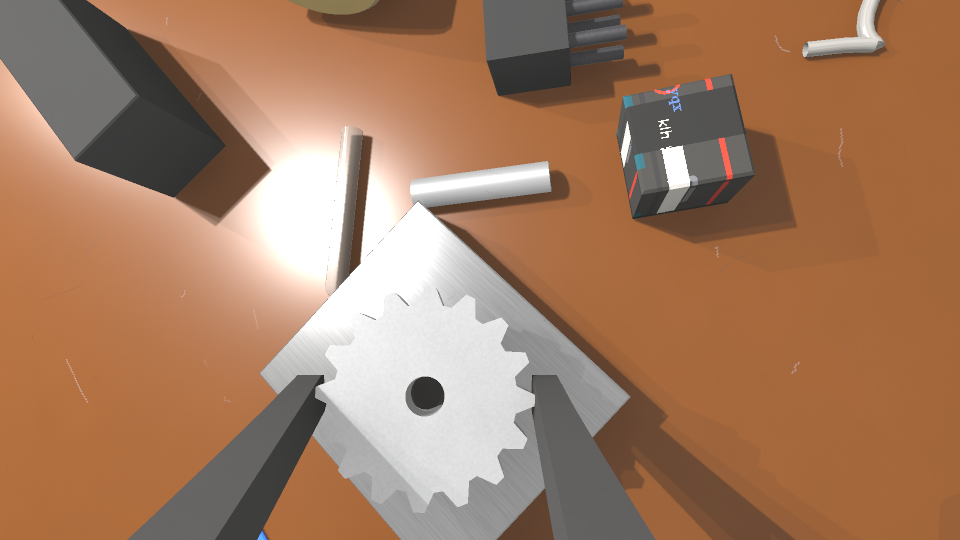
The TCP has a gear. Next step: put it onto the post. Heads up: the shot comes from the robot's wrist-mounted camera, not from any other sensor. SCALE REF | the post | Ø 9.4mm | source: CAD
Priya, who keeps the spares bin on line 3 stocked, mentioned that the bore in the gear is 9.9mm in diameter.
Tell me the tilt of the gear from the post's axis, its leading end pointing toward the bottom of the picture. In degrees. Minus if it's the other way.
-3
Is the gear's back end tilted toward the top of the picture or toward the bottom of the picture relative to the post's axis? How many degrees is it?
down, 3°
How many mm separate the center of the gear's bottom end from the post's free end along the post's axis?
5.4 mm
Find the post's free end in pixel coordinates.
(423, 393)
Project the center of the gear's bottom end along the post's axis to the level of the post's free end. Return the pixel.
(434, 391)
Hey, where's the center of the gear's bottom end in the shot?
(429, 392)
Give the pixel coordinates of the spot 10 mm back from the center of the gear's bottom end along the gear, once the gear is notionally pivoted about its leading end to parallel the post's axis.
(417, 395)
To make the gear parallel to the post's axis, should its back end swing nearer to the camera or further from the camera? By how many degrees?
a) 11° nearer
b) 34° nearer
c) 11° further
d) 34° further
c
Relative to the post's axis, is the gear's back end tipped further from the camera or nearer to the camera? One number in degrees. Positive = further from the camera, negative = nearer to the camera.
-11
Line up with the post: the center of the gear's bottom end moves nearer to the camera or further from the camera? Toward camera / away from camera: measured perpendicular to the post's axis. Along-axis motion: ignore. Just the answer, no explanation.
further
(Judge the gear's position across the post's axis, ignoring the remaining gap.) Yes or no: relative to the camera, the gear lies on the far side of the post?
No
